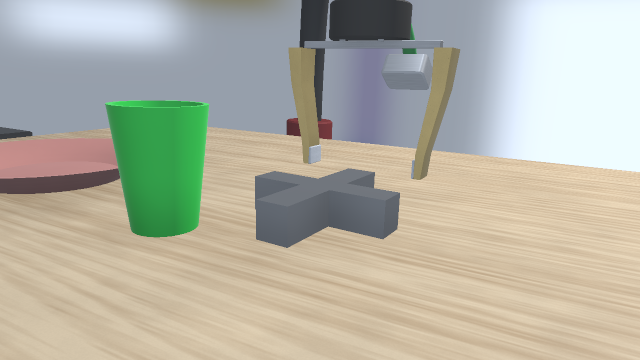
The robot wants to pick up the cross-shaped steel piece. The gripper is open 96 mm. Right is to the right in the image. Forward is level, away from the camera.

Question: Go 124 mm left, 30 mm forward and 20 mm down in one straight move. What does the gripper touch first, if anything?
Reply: The cross-shaped steel piece
